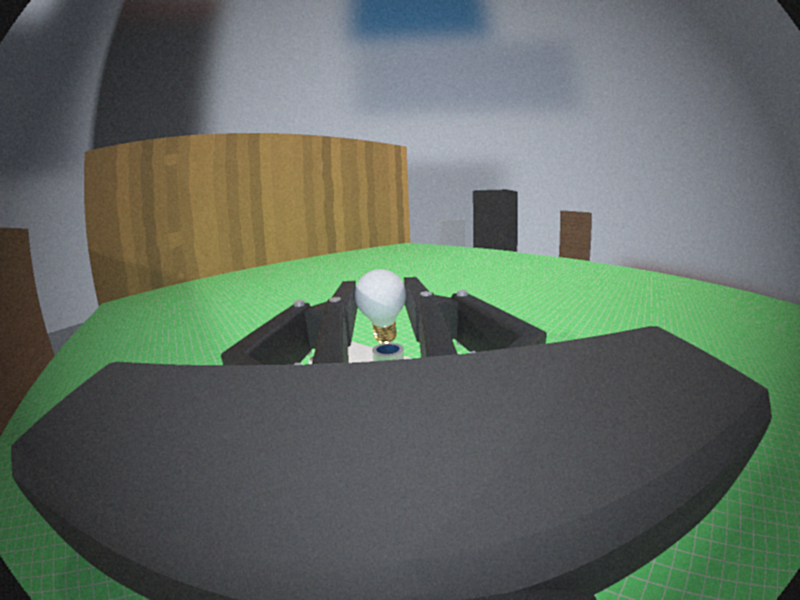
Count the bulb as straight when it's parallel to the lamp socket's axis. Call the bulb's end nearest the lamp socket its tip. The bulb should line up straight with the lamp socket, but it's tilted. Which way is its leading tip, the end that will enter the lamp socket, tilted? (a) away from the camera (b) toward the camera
a
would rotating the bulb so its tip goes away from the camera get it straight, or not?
no
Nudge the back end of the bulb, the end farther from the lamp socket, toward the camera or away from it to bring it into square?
Away from it
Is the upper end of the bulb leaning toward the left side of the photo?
Yes
